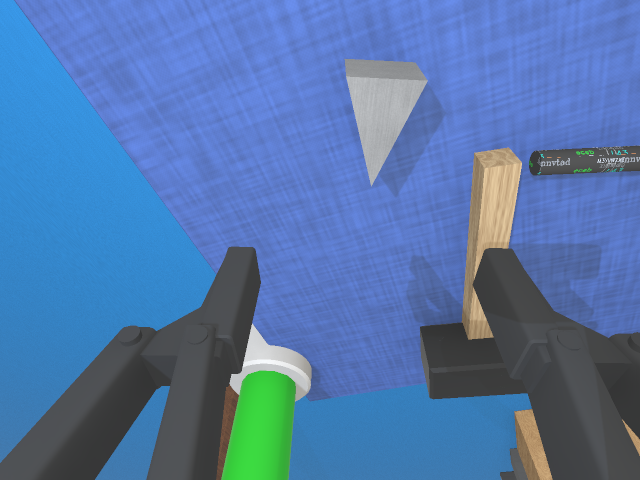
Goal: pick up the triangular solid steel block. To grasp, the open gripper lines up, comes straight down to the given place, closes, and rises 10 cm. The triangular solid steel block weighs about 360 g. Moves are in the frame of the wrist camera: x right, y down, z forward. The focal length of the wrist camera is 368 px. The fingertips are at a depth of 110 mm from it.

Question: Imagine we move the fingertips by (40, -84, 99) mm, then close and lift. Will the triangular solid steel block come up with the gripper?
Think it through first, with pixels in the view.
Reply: Open fingertips: (358, 106) and (474, 105)
Their height above the table: 19 mm
Way in: a finger hits the triangular solid steel block at (358, 129).
Answer: No

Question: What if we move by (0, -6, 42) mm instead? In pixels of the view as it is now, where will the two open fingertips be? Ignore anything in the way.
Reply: (275, 244) and (433, 245)

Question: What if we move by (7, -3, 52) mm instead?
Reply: (293, 250) and (442, 251)

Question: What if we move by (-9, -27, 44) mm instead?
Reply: (255, 195) and (410, 195)

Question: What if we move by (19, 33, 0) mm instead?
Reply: (320, 374) and (540, 378)
